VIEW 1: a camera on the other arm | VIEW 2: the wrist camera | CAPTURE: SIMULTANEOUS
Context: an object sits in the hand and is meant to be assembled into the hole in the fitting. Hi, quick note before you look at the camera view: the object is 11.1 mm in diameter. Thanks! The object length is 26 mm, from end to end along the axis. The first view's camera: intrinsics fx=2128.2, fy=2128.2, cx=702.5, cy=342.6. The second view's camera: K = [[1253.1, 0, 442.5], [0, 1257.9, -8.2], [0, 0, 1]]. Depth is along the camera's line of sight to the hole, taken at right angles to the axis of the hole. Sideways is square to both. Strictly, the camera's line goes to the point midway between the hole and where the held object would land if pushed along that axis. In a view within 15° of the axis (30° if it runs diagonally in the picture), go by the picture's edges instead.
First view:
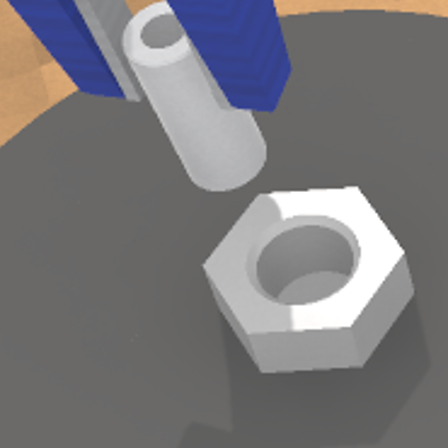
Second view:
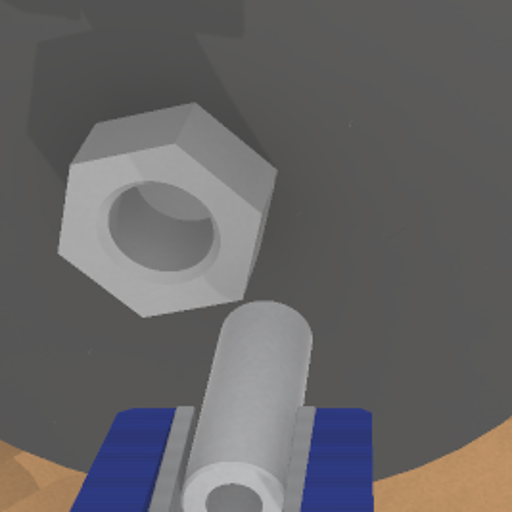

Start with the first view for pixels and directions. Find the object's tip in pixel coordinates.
[227, 158]

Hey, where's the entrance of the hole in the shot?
[303, 258]

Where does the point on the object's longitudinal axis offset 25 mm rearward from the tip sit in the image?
[165, 35]

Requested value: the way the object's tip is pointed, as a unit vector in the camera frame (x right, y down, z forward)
[0.13, 0.55, 0.82]

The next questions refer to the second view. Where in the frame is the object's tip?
[266, 338]

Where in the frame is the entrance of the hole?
[158, 234]

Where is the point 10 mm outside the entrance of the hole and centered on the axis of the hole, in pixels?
[133, 287]

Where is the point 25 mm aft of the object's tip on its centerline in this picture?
[235, 498]

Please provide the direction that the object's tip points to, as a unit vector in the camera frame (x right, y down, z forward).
[0.00, -0.41, 0.91]

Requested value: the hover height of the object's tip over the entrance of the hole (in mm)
4.9 mm

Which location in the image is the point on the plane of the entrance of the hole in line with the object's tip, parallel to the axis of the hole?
[274, 311]

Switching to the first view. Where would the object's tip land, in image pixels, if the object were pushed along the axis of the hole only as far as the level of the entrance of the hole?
[235, 181]

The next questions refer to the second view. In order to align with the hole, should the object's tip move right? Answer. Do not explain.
no

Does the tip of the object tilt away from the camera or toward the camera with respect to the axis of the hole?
away

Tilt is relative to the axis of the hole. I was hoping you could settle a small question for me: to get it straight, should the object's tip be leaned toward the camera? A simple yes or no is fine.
Yes

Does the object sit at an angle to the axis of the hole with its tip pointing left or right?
left

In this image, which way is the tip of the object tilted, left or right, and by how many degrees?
Left, 3.6 degrees

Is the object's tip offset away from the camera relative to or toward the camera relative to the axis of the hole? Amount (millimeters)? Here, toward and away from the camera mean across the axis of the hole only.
away, 5.3 mm

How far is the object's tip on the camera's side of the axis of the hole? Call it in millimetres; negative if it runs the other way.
-5.3

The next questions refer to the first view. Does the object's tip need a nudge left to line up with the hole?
no

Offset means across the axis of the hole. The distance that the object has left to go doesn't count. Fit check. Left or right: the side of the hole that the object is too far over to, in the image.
Left

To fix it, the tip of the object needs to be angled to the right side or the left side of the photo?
It needs to be angled to the left side.
